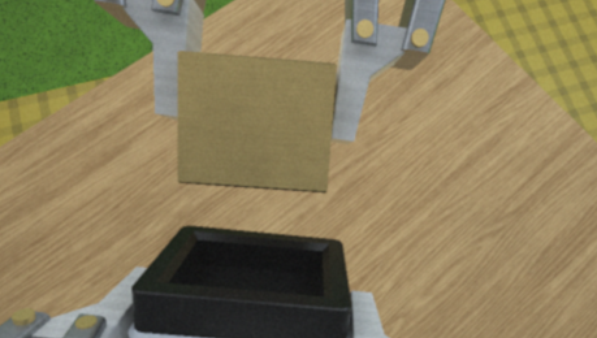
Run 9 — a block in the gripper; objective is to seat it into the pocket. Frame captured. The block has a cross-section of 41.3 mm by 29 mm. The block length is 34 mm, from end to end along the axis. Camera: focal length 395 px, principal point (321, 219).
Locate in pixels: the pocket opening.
(254, 260)

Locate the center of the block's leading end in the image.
(259, 182)

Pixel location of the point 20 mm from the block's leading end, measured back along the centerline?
(262, 116)

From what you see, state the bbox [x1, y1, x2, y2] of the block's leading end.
[180, 173, 325, 192]

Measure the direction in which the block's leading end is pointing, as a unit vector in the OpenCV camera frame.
[-0.07, 0.98, 0.21]

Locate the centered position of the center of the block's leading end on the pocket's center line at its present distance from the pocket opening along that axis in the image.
(257, 194)

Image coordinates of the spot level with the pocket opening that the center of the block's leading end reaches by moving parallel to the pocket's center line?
(256, 243)

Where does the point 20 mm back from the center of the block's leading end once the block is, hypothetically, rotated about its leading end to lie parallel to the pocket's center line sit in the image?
(263, 117)

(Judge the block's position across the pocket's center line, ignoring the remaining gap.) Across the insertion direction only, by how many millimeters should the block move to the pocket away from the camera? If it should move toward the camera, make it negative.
-11.9 mm

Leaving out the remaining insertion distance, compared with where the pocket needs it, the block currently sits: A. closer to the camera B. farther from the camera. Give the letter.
B

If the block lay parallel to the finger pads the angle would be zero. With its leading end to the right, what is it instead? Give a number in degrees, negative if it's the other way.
3.7

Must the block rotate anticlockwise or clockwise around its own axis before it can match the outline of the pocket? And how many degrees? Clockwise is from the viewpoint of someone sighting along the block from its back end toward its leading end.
0.0°

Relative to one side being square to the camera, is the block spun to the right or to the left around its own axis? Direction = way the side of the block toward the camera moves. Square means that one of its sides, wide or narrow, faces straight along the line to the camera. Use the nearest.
Left

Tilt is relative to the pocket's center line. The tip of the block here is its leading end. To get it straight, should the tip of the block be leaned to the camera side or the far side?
Lean it 9.3° to the far side.

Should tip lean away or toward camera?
away

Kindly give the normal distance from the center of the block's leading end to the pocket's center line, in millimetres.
11.9 mm
